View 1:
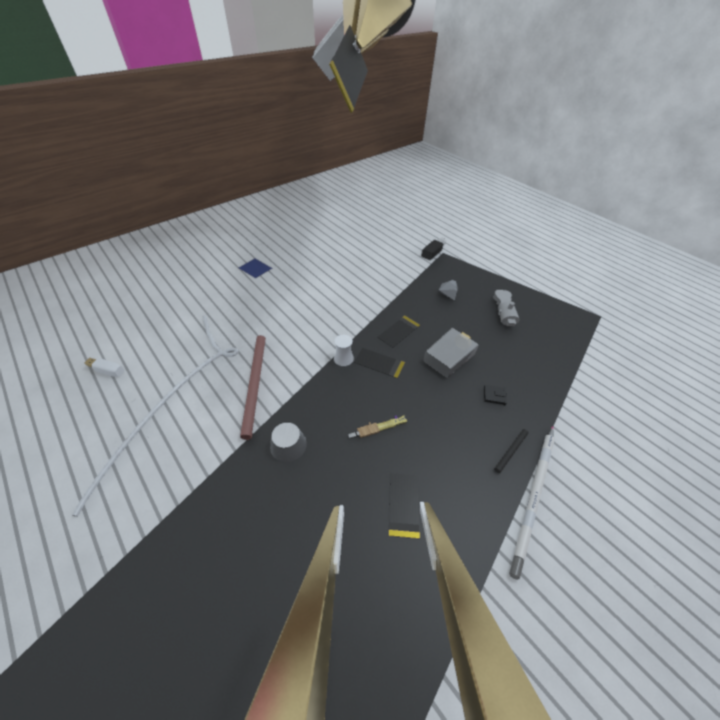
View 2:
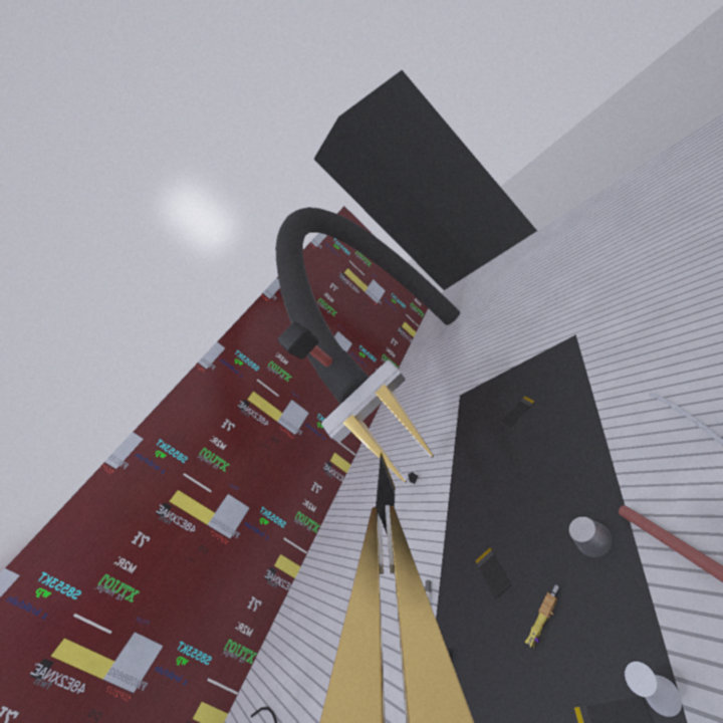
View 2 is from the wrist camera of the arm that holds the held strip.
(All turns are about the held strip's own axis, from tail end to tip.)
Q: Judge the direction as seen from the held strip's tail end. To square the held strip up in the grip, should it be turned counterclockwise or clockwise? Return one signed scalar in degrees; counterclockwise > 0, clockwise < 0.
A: -16.9
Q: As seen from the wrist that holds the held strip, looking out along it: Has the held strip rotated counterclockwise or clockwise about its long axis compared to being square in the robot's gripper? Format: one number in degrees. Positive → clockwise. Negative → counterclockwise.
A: -16.9
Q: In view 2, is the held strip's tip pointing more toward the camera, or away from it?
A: Away
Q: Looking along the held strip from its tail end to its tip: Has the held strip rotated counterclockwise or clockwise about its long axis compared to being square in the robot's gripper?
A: Counterclockwise
